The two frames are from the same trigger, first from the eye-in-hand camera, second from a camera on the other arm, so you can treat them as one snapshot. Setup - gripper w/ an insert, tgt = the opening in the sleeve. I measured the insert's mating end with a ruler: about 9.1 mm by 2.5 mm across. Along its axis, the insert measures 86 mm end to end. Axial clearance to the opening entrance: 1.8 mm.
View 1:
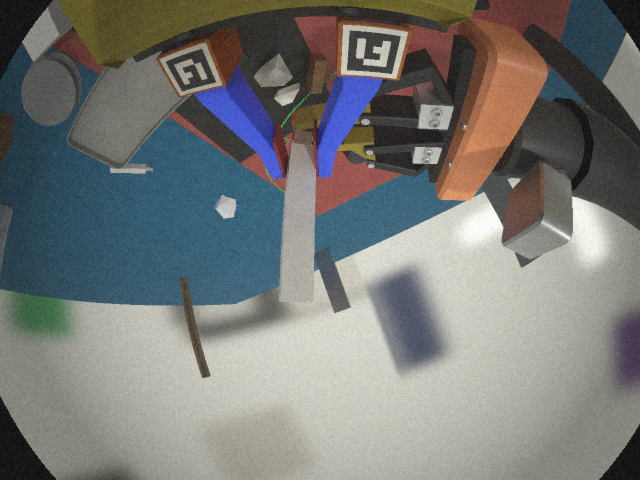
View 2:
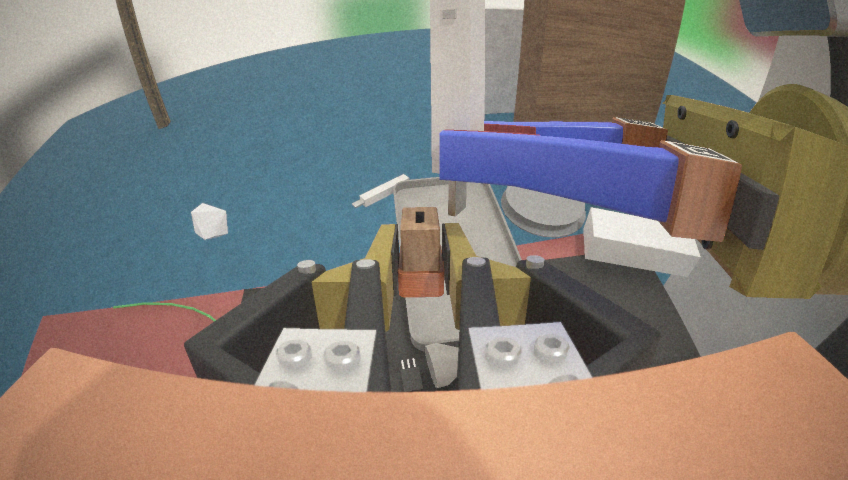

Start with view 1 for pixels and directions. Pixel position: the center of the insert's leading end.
(303, 132)
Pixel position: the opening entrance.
(309, 143)
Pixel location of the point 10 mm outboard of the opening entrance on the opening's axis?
(309, 156)
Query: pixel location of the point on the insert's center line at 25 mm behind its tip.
(300, 169)
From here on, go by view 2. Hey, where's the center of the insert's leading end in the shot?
(457, 211)
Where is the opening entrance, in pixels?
(419, 216)
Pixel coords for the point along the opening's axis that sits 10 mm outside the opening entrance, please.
(419, 187)
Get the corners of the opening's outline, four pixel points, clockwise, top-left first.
(415, 211), (424, 211), (424, 222), (415, 222)
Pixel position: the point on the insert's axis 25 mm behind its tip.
(458, 134)
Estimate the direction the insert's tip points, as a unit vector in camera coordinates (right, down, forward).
[0.01, 0.90, 0.44]
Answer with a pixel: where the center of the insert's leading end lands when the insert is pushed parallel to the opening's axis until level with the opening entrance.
(457, 216)
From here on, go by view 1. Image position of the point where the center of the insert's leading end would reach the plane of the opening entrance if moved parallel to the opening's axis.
(303, 130)
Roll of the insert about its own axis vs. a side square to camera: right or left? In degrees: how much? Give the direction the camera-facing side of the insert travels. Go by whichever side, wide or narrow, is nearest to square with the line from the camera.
7.6 degrees right
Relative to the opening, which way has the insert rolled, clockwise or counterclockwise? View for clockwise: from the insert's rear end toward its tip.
Clockwise
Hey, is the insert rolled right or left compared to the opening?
Right
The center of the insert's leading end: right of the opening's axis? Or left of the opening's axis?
Left
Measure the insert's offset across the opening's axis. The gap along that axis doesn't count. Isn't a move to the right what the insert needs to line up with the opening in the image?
Yes
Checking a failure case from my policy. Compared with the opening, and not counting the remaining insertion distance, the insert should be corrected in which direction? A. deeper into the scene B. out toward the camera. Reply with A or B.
A
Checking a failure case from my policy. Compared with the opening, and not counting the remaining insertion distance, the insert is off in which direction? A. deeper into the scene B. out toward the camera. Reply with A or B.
B
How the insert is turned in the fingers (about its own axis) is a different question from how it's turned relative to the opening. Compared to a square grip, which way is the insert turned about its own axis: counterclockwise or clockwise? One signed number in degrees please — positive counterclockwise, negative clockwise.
-15.6
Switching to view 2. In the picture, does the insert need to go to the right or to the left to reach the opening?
It needs to go to the left.
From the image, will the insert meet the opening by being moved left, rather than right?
Yes
